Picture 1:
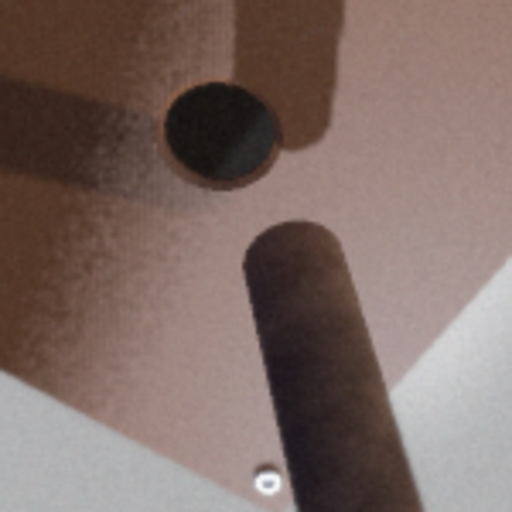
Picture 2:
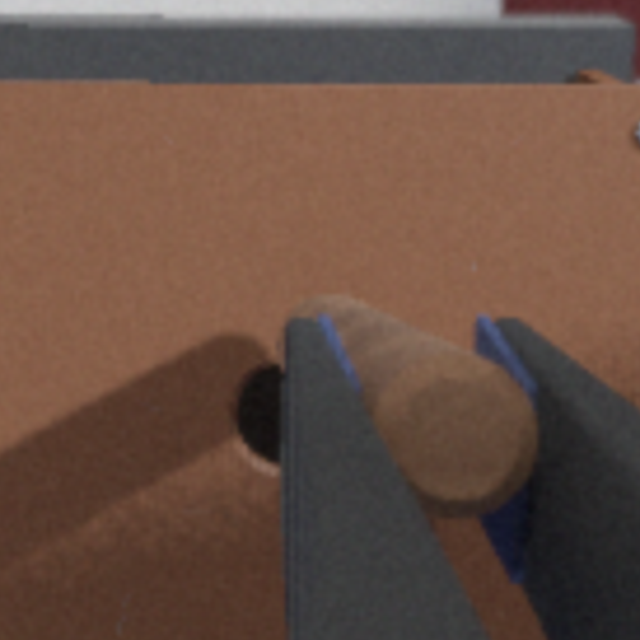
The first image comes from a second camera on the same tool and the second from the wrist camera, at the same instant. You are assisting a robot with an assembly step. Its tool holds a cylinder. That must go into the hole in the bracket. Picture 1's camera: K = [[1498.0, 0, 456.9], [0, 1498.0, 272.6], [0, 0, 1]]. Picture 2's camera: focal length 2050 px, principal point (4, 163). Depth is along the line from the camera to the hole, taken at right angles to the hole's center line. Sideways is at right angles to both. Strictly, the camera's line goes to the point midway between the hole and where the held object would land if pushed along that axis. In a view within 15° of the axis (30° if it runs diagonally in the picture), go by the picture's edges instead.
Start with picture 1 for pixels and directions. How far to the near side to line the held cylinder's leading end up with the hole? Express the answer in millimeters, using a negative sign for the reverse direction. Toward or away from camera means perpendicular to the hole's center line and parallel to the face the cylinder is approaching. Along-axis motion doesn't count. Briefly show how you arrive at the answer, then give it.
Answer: Picture 1: tip at (291, 254), hole at (218, 135)
Picture 2: tip at (328, 346), hole at (292, 417)
Let g be the gap along the axis, d the offset away from picture 1's camera, and s the offset to the right in picture 1
s ≈ 10.7 mm
In picture 1 it looks 12.9 mm out along the axis: 0.45 g + 0.89 d - 0.05 s = 12.9
In picture 2 it looks 7.0 mm across the axis (right is positive): 1.0 d - 0.1 s = 7.0
Solving: g = 13.9 mm, d = 8.1 mm
=> 8.1
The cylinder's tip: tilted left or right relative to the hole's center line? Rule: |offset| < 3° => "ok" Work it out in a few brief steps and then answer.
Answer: Tip at (291, 254)
30 mm back along its center line: (334, 413)
If it were straight, that would be at (282, 398)
The difference has a component of 54.0 px right
At about 9.34 px/mm, that's 54.0 / 9.34 = 5.8 mm
Its tail end leans asin(5.8 / 30) = 11° that way, so its tip points left
=> left
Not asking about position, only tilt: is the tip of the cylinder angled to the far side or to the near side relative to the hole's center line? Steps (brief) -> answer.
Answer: Tip at (291, 254)
30 mm back along its center line: (334, 413)
If it were straight, that would be at (282, 398)
The difference has a component of 13.9 px to the far side
At about 7.54 px/mm, that's 13.9 / 7.54 = 1.8 mm
Its tail end leans asin(1.8 / 30) = 3° that way, so its tip points to the near side
=> near side
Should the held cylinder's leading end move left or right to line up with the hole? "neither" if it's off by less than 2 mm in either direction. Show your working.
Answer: Tip at (291, 254), hole at (218, 135)
Gap along the axis ≈ 14.0 mm
Pushed straight in, it lands at (295, 200)
Its miss has a component of 83.0 px right
Scale that way ≈ 7.78 px/mm
Offset = 83.0 / 7.78 = 10.7 mm
=> left
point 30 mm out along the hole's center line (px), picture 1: (198, 255)
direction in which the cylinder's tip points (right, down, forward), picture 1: [-0.24, -0.58, 0.78]
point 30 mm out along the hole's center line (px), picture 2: (326, 501)
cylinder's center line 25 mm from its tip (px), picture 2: (354, 364)
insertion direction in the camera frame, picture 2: [0.01, -0.19, 0.98]
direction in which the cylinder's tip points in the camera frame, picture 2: [0.05, 0.01, 1.00]
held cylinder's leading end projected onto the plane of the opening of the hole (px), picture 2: (312, 314)
